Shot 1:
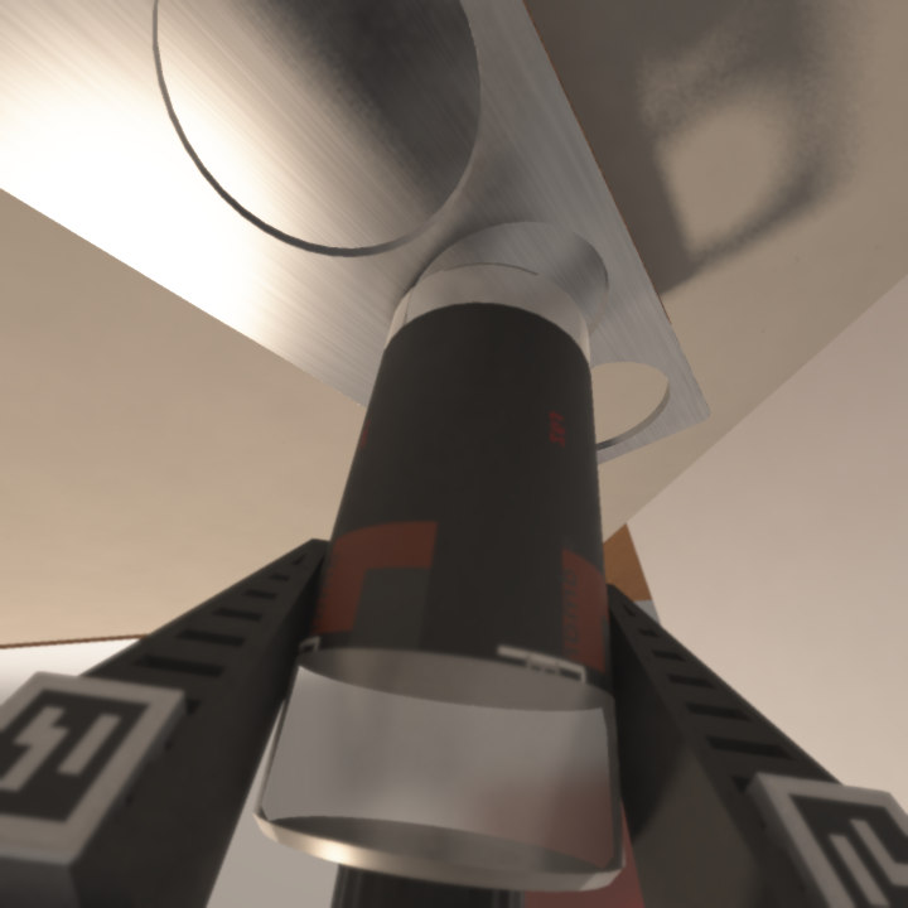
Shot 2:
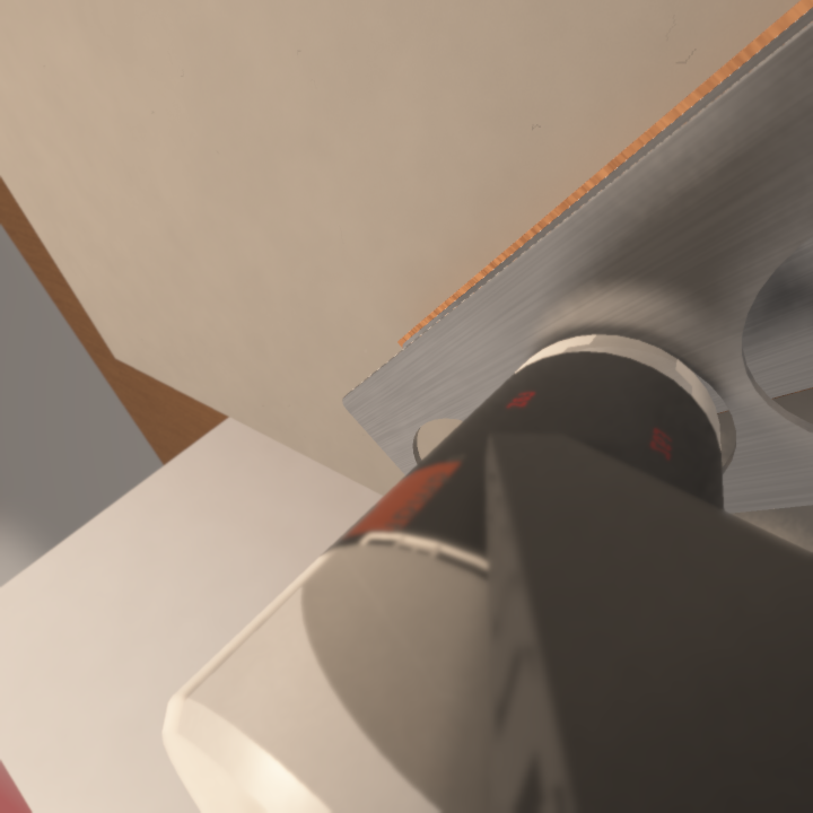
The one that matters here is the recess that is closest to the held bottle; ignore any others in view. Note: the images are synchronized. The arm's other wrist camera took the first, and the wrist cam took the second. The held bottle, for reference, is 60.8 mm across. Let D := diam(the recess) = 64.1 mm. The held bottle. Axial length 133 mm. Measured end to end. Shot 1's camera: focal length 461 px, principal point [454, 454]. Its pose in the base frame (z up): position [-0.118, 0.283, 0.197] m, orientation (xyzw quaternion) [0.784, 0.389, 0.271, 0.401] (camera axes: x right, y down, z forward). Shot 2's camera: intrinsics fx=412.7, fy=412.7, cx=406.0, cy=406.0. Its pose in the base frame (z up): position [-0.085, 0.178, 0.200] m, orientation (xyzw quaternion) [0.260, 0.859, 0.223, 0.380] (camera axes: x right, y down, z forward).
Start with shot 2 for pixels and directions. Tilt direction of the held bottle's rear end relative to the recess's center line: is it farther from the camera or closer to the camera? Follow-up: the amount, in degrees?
13.2° closer

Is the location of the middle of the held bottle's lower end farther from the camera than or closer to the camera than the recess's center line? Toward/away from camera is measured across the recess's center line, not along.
closer

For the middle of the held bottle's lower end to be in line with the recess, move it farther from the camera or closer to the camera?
farther

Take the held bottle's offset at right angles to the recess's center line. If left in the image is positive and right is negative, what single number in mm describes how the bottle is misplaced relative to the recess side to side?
+4.5 mm

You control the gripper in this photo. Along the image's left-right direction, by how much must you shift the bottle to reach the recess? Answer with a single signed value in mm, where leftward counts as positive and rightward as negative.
-4.5 mm
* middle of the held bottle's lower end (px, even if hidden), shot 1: [487, 346]
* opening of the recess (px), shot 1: [507, 318]
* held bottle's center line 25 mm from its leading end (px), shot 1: [481, 406]
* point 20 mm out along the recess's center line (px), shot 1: [519, 364]
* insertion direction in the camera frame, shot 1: [-0.11, -0.84, 0.53]
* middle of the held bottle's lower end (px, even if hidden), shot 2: [598, 427]
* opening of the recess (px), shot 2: [613, 431]
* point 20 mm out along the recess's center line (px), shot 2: [598, 472]
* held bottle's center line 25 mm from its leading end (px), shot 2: [579, 467]
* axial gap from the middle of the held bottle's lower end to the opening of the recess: 0.83 cm
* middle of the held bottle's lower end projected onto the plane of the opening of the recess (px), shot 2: [604, 412]
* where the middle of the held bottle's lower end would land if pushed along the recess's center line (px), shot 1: [483, 327]

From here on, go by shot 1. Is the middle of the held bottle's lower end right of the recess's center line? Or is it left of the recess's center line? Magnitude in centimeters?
0.80 cm left

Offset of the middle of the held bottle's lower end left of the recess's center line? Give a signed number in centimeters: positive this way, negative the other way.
+0.80
